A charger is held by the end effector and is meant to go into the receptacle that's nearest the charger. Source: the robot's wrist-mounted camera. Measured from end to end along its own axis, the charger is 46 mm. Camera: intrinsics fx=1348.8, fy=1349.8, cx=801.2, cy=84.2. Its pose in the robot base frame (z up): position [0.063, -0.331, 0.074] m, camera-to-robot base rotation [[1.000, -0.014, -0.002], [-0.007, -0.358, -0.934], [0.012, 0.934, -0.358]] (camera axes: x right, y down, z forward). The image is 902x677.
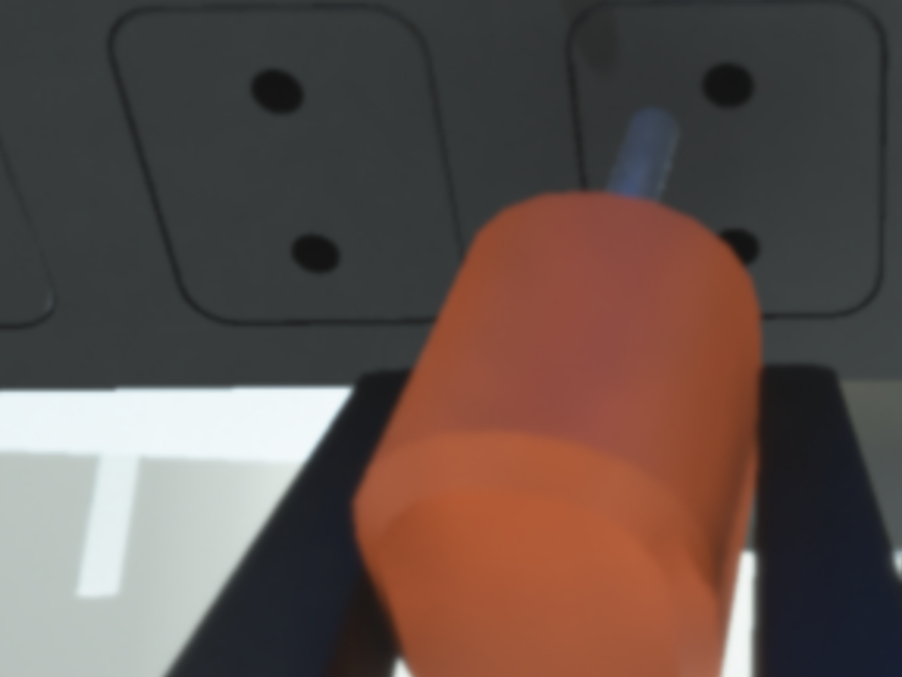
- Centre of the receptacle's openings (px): (732, 170)
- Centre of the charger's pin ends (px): (663, 206)
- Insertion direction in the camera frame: [0.00, -0.49, 0.87]
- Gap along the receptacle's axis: 5.8 mm
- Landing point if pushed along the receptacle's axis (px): (668, 172)
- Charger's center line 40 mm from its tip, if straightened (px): (614, 539)
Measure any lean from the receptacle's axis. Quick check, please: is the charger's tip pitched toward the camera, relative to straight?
Yes
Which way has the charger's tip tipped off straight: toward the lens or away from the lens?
Toward the lens, by 6°.
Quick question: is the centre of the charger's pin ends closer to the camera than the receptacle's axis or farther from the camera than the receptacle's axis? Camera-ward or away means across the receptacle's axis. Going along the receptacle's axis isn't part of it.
Farther
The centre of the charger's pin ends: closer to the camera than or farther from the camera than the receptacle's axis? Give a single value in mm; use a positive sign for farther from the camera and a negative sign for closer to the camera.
1.1
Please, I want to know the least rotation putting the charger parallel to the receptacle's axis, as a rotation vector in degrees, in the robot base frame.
[-5, 5, -4]
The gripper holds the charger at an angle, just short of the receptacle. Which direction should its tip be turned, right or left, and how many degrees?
Left, 6 degrees
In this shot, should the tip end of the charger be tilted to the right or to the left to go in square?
It should be tilted to the left.
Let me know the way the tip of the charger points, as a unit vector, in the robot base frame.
[0.11, -0.57, -0.82]
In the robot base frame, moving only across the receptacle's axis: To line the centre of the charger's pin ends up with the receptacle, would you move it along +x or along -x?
+x
